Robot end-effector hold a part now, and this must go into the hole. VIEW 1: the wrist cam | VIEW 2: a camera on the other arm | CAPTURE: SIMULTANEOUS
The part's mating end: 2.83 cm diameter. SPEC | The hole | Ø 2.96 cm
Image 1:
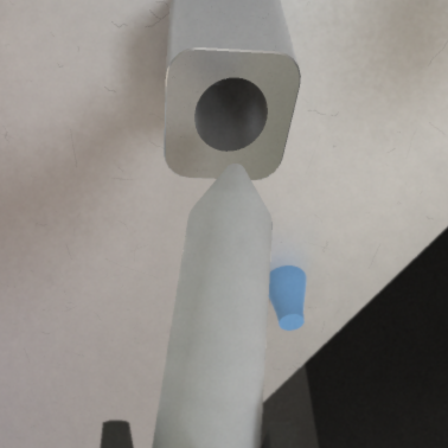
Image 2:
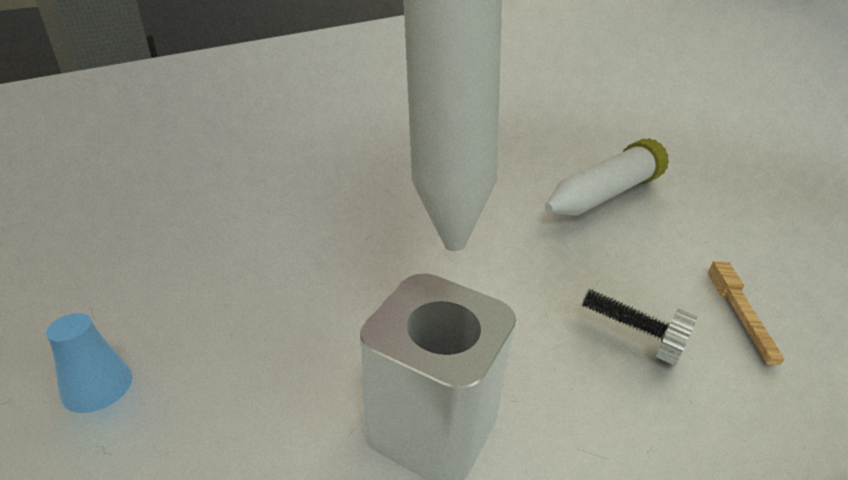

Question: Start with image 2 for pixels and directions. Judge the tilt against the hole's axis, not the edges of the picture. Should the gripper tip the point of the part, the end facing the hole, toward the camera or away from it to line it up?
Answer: Away from it
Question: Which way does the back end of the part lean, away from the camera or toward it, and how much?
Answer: Away from the camera, 9.1 degrees.
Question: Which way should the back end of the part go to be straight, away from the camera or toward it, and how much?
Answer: Toward the camera, 9.1 degrees.
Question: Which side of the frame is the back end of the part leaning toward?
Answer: Left
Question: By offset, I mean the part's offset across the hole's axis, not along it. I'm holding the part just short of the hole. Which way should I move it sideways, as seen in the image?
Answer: Left.
